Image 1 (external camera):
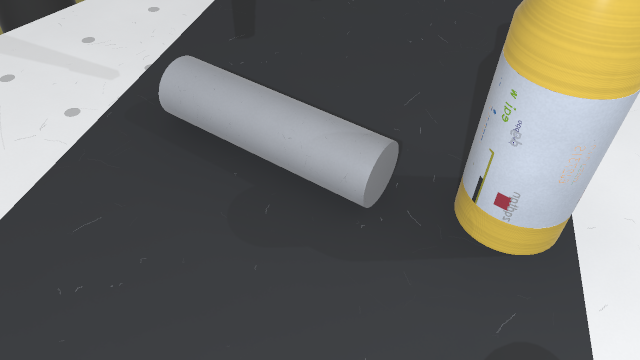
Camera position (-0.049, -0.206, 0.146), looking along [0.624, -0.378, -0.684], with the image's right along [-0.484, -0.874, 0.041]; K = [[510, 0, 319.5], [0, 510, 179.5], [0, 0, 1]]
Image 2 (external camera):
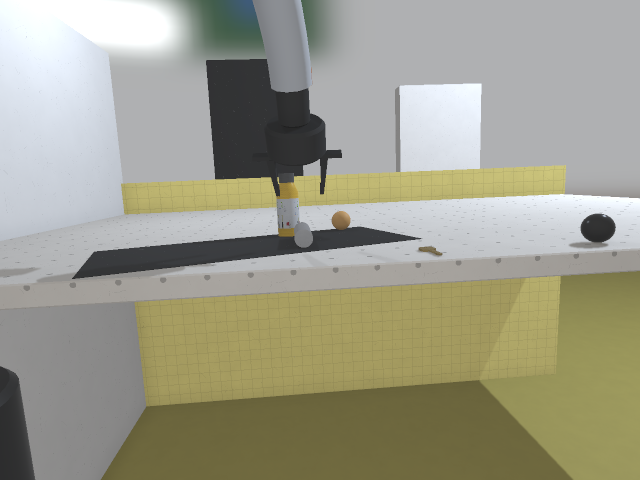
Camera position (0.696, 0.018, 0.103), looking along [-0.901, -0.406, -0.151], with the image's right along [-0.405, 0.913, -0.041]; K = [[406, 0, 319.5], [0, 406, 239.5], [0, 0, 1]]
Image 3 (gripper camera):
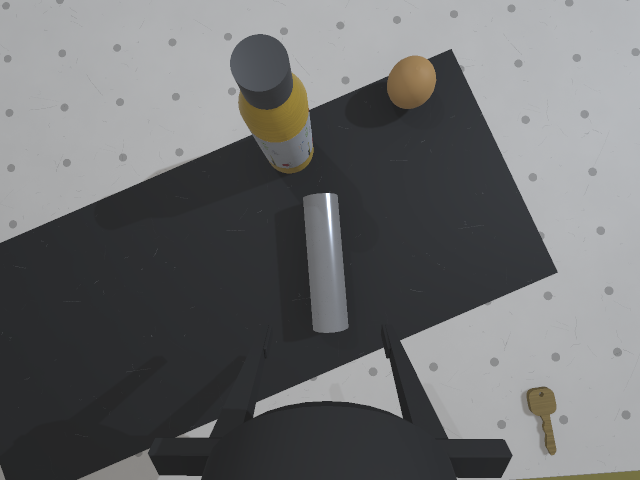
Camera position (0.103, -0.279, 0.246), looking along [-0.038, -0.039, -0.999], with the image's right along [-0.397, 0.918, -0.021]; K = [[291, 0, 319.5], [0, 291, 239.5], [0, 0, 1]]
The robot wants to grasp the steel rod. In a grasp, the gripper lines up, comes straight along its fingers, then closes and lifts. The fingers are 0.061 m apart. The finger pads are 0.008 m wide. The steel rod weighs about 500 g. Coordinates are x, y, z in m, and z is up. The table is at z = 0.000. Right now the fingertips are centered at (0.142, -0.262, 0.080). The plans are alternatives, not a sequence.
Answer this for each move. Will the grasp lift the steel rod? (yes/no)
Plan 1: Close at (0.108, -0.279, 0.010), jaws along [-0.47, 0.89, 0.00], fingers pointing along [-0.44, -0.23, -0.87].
yes
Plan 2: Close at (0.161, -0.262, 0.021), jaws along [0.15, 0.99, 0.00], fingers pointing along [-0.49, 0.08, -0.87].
no
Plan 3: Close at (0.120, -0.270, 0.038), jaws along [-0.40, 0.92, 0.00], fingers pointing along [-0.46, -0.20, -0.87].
no
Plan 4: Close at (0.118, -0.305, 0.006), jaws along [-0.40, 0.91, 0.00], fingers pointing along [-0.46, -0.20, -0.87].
no
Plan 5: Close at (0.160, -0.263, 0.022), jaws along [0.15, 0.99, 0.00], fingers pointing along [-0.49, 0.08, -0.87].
no
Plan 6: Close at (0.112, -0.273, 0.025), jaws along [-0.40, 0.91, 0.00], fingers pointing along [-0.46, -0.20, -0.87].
no
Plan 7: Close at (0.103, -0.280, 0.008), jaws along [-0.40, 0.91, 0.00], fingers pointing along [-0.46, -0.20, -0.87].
yes
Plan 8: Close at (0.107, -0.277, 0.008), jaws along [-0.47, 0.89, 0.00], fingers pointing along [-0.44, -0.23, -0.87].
yes
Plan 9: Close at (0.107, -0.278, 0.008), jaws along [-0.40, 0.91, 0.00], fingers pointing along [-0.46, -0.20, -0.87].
yes
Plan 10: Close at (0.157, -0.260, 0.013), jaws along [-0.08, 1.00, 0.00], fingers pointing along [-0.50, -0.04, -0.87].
no
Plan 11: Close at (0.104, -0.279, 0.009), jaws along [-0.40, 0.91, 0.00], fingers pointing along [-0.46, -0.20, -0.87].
yes
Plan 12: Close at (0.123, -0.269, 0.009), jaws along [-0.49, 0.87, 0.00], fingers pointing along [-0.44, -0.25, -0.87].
yes
